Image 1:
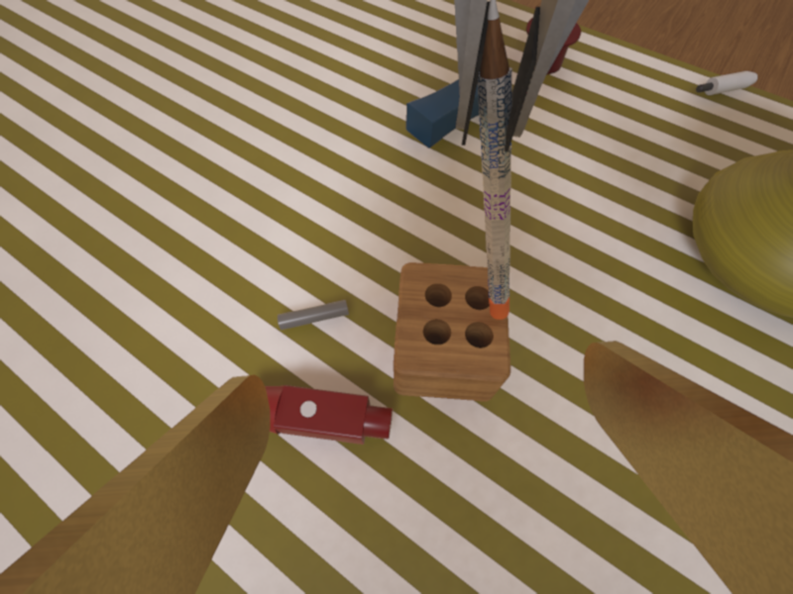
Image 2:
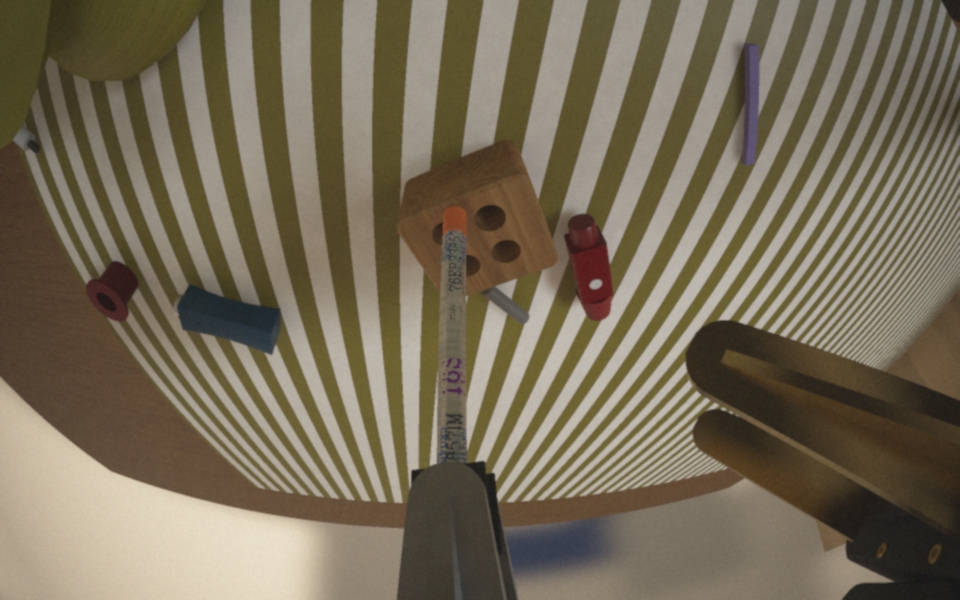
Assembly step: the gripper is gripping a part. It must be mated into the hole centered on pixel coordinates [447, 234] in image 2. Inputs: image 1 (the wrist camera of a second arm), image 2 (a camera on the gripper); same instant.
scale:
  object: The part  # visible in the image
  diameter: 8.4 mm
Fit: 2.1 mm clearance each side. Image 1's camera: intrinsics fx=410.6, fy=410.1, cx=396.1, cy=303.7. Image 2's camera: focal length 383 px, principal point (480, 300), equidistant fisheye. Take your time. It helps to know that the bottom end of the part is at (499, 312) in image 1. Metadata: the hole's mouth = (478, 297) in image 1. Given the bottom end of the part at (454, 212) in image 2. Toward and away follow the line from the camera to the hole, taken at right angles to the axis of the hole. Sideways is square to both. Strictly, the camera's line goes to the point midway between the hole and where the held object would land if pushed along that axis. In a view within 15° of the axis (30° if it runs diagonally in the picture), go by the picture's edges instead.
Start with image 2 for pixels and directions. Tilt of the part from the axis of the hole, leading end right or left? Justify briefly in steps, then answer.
Leading end at (454, 212)
50 mm back along its center line: (452, 333)
If it were straight, that would be at (457, 309)
The difference has a component of 5.7 px left
At about 3.4 px/mm, that's 5.7 / 3.4 = 1.7 mm
Its back end leans asin(1.7 / 50) = 2° that way, so its leading end points right
=> right
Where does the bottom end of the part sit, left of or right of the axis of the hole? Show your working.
Leading end at (454, 212), hole at (447, 234)
Gap along the axis ≈ 1.0 mm
Pushed straight in, it lands at (454, 210)
Its miss has a component of 7.7 px right
Scale that way ≈ 2.57 px/mm
Offset = 7.7 / 2.57 = 3.0 mm
=> right
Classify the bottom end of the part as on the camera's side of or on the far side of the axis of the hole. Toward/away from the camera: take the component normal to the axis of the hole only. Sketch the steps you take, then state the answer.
Image 2: leading end at (454, 212), hole at (447, 234)
Image 1: leading end at (499, 312), hole at (478, 297)
Let g be the gap along the axis, d the offset away from image 2's camera, and s the offset to the right in image 2
s ≈ 3.0 mm
In image 2 it looks -8.6 mm out along the axis: 0.59 g + 0.81 d - 0.01 s = -8.6
In image 1 it looks 11.0 mm across the axis (right is positive): -1.0 d - 0.1 s = 11.0
Solving: g = 1.0 mm, d = -11.3 mm
=> camera's side
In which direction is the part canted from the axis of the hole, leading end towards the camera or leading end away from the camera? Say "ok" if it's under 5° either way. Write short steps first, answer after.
If it were straight, the part would be seen about 33° from end-on
It's seen about 48° from end-on
Its back end leans 48 - 33 = 15° away from the camera, so its leading end points towards the camera
=> towards
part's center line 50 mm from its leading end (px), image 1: (497, 232)
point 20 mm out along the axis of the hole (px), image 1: (487, 275)
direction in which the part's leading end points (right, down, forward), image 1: [0.21, 0.58, 0.79]
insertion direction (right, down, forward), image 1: [0.00, 0.46, 0.89]
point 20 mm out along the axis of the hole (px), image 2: (447, 267)
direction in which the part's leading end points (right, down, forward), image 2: [-0.02, -0.87, 0.49]
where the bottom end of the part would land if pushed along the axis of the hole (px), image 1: (499, 313)
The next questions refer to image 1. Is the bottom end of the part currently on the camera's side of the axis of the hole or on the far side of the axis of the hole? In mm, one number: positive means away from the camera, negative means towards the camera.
-3.4
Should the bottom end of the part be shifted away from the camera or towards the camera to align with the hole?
away
